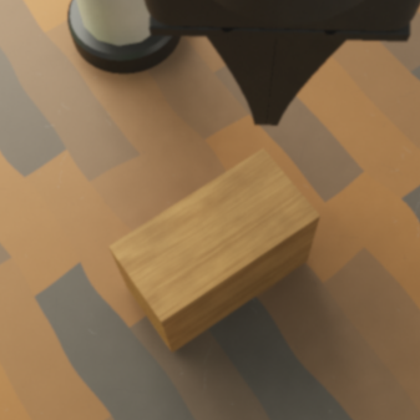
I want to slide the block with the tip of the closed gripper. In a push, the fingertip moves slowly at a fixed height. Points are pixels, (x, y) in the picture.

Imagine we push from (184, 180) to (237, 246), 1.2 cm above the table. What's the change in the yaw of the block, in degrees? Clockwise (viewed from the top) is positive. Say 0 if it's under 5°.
36
